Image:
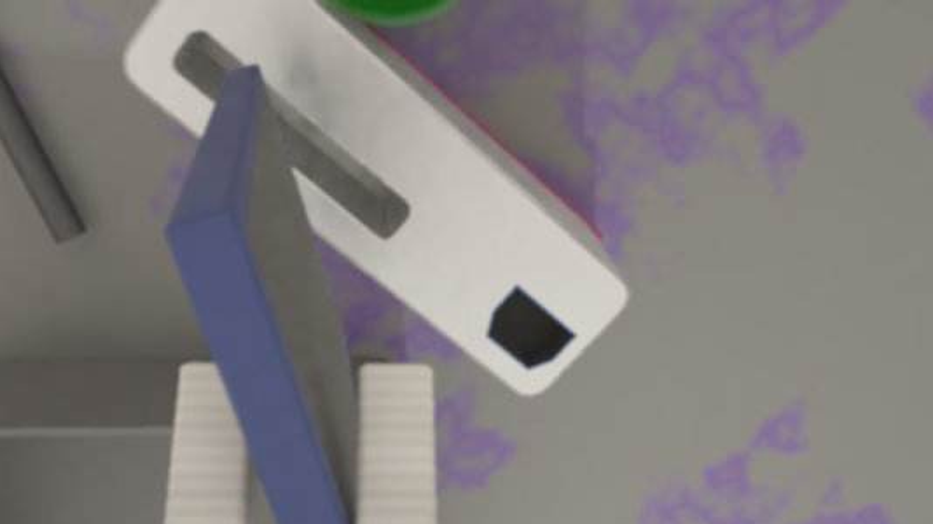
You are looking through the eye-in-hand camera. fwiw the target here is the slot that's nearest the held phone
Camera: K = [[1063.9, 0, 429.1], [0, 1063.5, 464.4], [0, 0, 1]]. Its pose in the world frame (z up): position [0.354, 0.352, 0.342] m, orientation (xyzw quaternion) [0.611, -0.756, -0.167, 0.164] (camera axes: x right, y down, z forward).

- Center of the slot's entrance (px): [295, 139]
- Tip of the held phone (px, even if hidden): [288, 210]
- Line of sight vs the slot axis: 10.9 degrees
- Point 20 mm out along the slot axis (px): [290, 155]
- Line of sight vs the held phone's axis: 13.0 degrees
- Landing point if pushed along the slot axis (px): [297, 182]
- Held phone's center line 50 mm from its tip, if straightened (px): [268, 275]

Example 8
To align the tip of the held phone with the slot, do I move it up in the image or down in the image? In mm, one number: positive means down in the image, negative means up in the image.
-10

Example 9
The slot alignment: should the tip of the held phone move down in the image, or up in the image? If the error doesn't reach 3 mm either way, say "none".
Up

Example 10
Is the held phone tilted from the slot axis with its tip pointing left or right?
Left

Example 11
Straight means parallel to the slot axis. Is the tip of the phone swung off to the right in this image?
No.

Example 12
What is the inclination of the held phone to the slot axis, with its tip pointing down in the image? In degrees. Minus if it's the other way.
0.5

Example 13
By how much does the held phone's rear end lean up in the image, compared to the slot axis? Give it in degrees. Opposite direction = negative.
0.5

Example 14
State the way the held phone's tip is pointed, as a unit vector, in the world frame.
[0.01, 0.08, -1.00]

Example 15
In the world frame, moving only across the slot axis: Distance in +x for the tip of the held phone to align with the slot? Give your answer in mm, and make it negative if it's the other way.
10

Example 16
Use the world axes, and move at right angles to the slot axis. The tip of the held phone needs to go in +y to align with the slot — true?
No

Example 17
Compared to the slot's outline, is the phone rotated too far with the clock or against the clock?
with

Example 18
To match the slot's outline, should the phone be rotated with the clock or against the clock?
against

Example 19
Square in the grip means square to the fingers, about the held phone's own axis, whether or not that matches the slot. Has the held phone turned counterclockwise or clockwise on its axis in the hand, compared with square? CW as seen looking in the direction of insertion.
Counterclockwise

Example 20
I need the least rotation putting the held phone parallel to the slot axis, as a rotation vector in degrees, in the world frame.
[-5, 0, 0]
